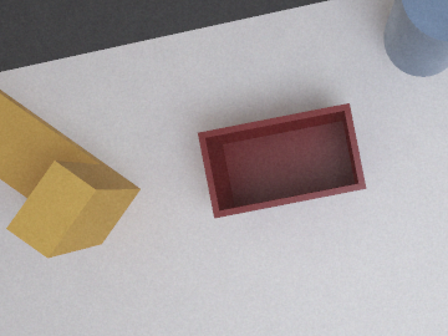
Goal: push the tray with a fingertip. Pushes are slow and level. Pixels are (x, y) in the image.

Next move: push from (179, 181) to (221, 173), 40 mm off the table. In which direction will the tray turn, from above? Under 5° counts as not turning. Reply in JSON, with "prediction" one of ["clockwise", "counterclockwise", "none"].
{"prediction": "none"}
